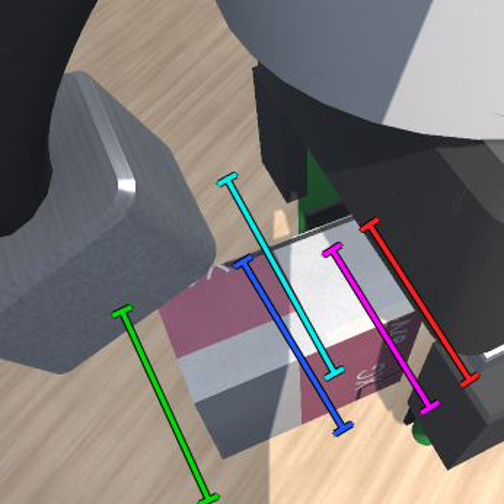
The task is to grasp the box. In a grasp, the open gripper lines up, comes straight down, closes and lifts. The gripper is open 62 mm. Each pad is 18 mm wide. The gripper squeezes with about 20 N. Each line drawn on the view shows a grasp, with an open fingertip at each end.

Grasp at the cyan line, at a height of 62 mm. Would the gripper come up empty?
Yes
